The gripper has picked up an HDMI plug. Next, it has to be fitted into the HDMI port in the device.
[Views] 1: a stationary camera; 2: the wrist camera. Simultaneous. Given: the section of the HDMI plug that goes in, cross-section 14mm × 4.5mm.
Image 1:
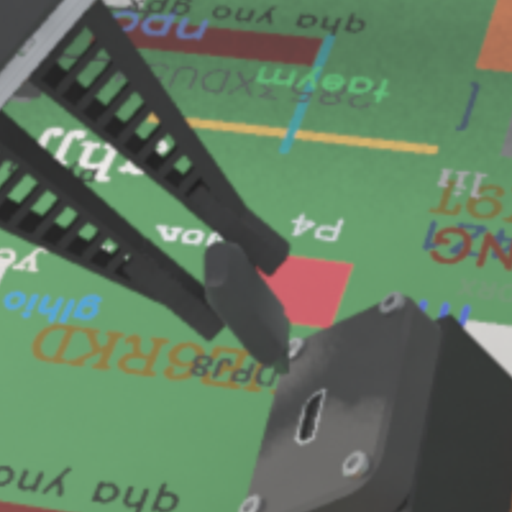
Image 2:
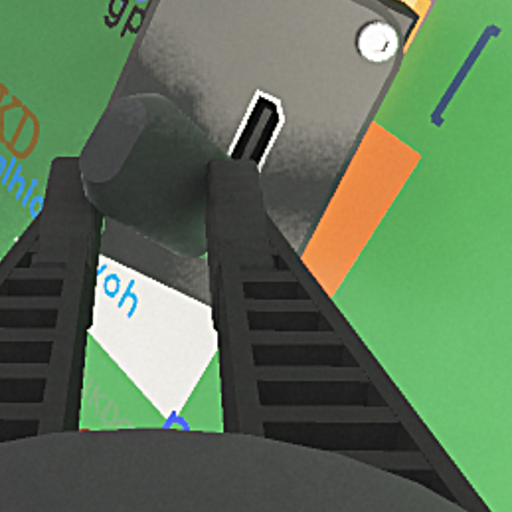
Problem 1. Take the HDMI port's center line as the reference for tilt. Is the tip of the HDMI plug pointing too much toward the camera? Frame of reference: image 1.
No
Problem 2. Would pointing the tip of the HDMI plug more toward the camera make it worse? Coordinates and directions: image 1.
No
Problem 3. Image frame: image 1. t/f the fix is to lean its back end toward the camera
false
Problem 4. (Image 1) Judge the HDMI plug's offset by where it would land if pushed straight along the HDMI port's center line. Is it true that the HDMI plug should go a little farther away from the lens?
No
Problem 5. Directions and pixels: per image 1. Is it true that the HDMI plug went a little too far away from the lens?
Yes
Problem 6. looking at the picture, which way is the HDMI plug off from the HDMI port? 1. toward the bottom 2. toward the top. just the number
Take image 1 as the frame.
2
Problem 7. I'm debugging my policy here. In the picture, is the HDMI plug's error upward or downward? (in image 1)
Upward
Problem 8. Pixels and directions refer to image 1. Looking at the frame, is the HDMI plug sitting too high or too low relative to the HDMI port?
Too high
